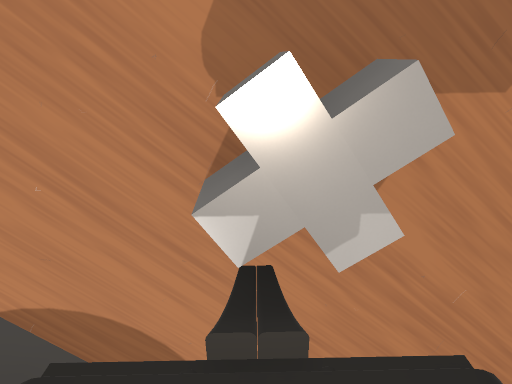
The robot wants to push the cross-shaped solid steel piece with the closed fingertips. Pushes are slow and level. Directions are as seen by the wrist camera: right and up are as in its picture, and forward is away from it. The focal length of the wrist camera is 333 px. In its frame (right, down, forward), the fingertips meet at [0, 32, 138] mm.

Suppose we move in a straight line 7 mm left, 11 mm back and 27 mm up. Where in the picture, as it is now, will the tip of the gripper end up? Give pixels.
[237, 207]

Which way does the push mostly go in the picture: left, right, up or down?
up

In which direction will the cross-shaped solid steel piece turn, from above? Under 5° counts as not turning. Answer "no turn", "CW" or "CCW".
CW

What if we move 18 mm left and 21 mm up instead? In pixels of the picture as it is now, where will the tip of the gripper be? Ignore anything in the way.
[211, 218]

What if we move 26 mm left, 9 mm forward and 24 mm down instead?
[197, 319]

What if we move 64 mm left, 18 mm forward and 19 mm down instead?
[118, 303]

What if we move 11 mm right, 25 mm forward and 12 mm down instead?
[279, 282]
